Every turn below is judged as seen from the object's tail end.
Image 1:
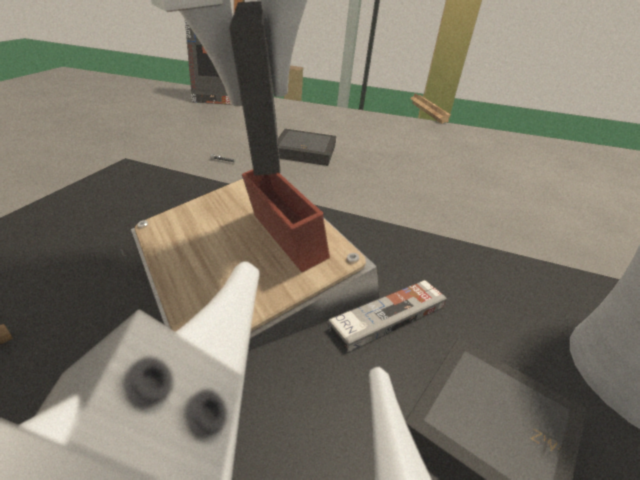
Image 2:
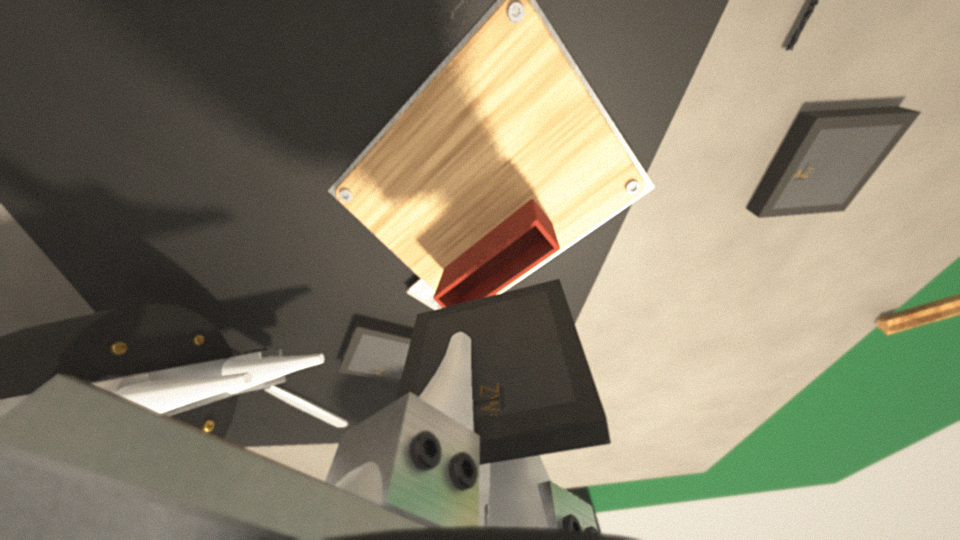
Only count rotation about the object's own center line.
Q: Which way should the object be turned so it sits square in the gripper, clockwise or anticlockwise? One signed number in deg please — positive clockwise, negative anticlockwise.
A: -24.1

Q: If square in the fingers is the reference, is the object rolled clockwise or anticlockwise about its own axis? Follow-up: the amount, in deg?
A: 24.1 degrees clockwise
